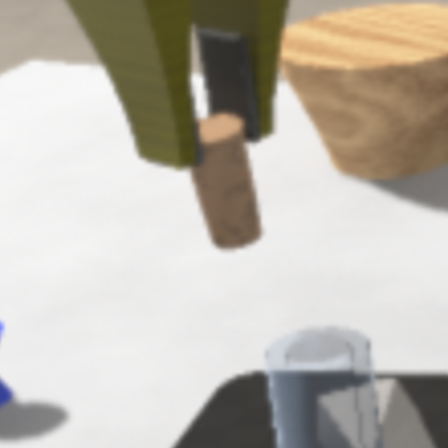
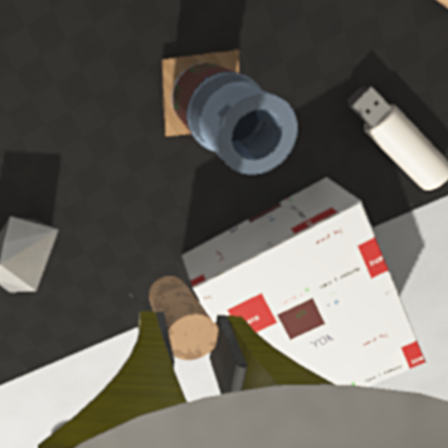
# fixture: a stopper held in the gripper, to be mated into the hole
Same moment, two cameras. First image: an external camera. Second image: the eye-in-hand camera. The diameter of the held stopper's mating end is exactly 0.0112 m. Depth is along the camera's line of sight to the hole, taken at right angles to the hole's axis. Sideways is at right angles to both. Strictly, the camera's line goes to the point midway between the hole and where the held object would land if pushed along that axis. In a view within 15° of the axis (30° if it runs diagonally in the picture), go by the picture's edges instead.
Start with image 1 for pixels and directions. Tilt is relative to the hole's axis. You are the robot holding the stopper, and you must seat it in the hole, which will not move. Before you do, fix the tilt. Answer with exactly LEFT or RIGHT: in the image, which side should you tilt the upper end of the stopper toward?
RIGHT
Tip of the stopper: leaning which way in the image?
Right
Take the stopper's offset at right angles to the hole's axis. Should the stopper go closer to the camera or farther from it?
Closer
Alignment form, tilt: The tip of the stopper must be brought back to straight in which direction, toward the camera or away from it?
The tip must be brought back 5.6° toward the camera.
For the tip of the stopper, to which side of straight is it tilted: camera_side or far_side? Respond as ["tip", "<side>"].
["tip", "far_side"]
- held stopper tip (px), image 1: (237, 237)
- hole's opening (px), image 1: (317, 348)
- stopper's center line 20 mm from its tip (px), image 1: (213, 142)
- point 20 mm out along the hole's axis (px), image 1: (302, 242)
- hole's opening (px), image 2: (256, 135)
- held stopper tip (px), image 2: (167, 293)
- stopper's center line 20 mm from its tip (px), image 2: (188, 331)
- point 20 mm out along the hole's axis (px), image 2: (283, 154)
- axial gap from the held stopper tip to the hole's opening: 6.5 mm
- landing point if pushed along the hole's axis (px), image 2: (165, 282)
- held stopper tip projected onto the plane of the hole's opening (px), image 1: (242, 268)
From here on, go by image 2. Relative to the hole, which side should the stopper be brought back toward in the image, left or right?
Right
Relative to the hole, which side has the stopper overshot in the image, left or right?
Left
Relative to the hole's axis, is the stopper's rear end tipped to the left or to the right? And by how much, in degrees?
right, 6.6°
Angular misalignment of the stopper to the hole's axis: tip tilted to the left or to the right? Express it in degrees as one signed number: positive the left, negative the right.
6.6
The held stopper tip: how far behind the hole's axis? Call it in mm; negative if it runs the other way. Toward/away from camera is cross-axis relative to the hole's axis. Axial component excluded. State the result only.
22.5
